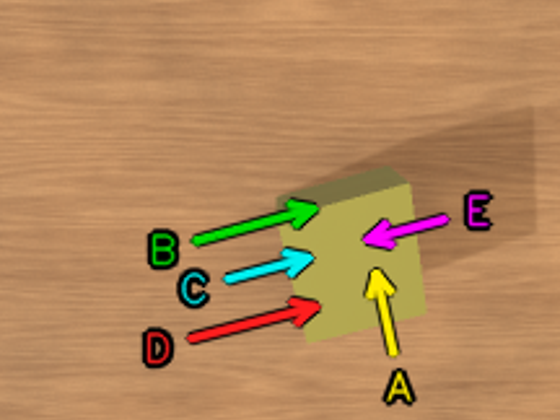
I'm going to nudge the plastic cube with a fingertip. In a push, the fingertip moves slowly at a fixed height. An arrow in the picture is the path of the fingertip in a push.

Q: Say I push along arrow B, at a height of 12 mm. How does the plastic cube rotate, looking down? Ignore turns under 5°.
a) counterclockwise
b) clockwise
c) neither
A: b
